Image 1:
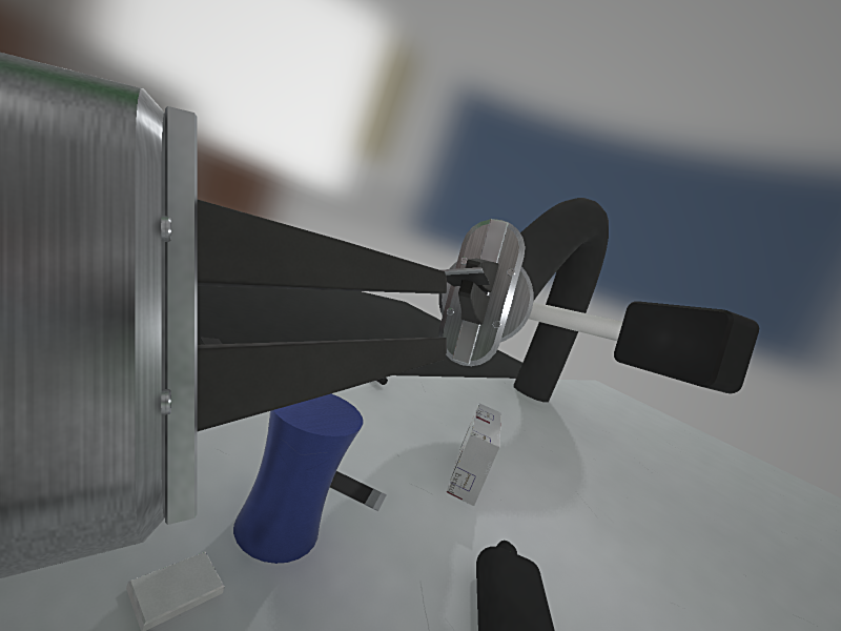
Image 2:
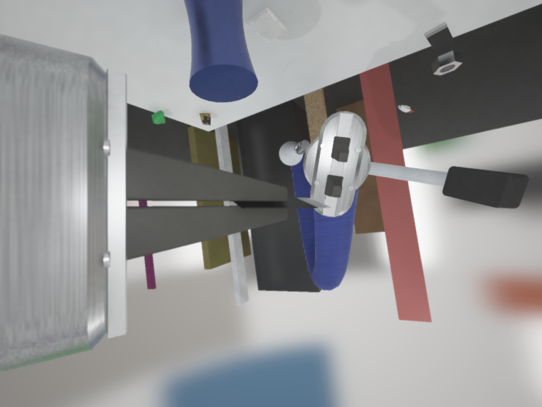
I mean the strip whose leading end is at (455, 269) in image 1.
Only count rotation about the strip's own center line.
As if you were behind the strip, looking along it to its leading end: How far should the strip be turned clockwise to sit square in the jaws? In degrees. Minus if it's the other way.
-17
